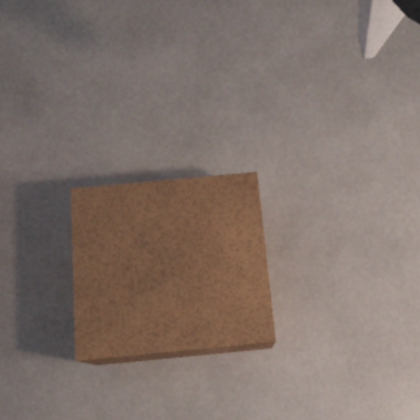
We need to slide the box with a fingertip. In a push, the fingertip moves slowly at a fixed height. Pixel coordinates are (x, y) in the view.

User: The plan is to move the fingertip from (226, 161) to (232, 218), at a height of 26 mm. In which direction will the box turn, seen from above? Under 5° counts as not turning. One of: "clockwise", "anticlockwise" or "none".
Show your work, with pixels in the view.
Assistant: In the view, it goes mostly down.
The center of mass is at (174, 271).
The push's line passes right of the center of mass.
Pushing down, right of the center of mass, turns it clockwise.
Answer: clockwise
